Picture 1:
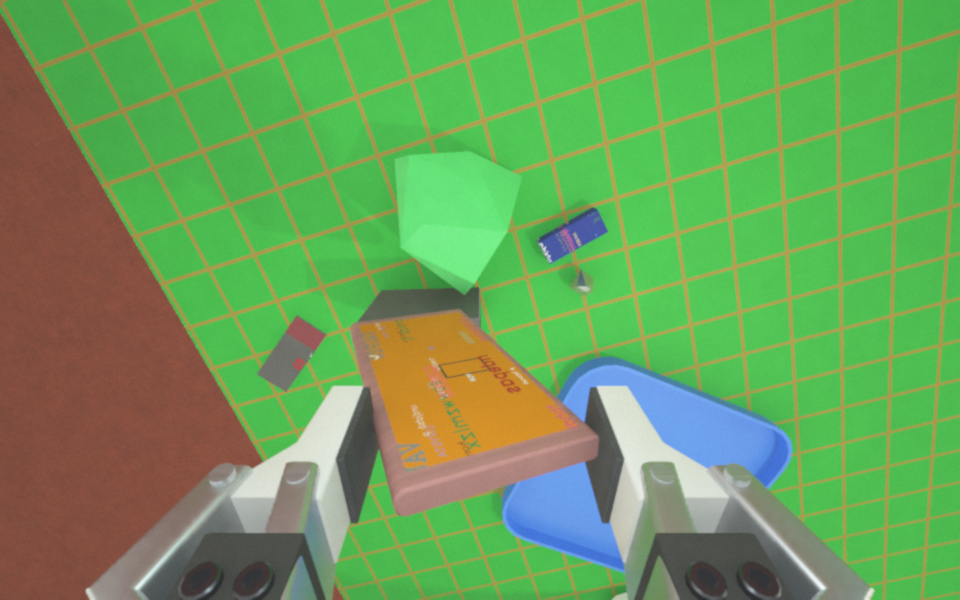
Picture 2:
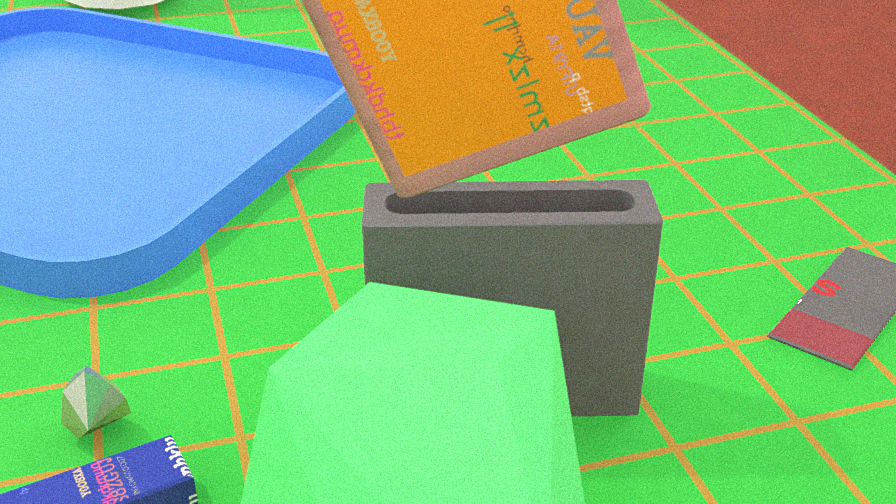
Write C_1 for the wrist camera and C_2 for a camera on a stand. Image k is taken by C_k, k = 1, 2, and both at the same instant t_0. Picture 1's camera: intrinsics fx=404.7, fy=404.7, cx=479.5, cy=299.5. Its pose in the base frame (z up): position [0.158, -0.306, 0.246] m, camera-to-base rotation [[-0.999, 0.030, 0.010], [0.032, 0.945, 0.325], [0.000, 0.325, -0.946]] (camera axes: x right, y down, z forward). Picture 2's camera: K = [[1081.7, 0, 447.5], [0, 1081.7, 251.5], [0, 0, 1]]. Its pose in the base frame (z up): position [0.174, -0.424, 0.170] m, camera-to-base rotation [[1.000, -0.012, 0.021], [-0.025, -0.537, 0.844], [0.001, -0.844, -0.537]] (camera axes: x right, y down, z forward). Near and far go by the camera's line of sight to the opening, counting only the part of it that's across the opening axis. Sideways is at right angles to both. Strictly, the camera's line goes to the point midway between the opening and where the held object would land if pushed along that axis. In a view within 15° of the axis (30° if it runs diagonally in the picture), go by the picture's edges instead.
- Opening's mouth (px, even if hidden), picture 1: [419, 336]
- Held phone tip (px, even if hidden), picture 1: [409, 322]
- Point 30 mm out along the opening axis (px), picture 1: [409, 364]
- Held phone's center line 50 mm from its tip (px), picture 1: [440, 369]
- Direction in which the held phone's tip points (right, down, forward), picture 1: [-0.37, -0.28, 0.89]
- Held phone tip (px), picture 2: [521, 151]
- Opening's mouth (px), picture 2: [510, 201]
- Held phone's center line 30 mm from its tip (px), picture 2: [465, 14]
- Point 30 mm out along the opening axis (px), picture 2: [514, 72]
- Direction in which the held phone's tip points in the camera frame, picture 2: [0.37, 0.77, 0.52]
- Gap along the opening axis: 20.5 mm
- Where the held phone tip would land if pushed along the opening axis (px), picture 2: [517, 241]
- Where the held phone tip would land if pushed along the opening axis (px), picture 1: [415, 307]
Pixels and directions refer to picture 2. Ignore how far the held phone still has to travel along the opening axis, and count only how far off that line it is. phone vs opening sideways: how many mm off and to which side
1.9 mm, right
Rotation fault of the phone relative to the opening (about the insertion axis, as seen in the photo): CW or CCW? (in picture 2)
CW
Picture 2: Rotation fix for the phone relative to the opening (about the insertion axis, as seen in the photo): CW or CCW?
CCW
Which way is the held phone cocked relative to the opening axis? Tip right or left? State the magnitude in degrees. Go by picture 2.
Right, 22 degrees
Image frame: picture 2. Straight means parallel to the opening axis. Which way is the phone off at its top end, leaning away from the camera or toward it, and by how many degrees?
Toward the camera, 3°
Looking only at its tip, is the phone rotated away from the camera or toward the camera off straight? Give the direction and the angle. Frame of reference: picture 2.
Away from the camera, 3°
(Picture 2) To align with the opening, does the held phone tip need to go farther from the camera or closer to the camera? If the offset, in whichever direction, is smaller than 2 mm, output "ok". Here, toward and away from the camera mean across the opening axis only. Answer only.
Farther
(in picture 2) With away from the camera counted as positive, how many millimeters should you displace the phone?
16.2 mm
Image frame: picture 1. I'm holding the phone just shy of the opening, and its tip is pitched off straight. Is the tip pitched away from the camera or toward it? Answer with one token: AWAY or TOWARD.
AWAY
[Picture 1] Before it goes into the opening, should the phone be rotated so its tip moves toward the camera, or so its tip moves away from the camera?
It should be rotated so its tip moves toward the camera.
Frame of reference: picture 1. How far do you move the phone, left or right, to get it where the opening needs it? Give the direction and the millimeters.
7.0 mm right
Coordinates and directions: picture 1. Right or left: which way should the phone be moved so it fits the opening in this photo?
right
